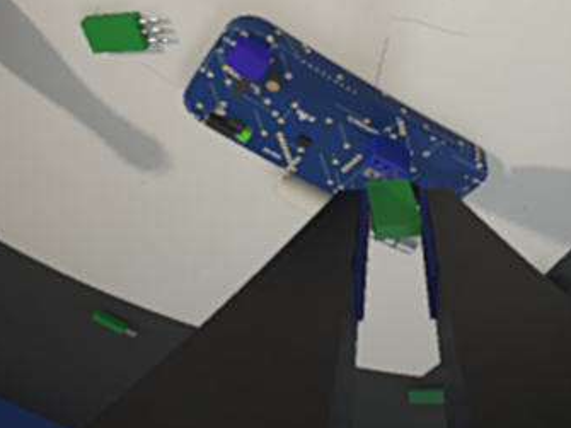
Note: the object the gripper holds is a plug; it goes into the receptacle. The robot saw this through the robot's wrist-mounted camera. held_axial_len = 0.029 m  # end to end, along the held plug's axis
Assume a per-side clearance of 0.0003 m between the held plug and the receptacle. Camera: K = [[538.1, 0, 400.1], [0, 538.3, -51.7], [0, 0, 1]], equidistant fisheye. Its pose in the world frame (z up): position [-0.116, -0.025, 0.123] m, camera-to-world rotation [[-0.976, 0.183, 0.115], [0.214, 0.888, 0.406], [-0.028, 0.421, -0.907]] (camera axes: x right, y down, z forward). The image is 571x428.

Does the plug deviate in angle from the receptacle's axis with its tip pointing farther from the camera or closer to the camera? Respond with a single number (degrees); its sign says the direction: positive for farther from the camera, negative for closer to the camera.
19
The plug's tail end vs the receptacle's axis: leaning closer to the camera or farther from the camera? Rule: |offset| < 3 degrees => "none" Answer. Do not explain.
closer
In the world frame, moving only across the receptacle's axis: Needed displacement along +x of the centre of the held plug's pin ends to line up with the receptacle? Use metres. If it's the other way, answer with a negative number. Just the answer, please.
-0.0007
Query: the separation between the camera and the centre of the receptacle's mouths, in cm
16.0 cm
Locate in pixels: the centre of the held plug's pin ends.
(383, 172)
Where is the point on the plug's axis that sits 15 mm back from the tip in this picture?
(390, 200)
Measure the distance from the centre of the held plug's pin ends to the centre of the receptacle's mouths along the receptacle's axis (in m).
0.0023
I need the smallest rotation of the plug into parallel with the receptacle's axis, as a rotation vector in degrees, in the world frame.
[-15, 14, 0]
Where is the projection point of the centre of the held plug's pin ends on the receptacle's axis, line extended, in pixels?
(386, 174)
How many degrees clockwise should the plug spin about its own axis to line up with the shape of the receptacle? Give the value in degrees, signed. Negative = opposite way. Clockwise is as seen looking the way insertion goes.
37
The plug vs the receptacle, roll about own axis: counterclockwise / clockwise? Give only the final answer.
counterclockwise
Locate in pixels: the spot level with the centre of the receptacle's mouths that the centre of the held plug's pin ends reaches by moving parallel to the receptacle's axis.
(383, 166)
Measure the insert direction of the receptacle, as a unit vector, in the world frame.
[0.00, 0.00, -1.00]
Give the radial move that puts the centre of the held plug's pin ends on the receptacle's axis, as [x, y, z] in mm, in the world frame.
[-0.7, 0.8, 0.0]
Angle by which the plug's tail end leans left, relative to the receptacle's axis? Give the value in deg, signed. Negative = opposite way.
-9
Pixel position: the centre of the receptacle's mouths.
(386, 168)
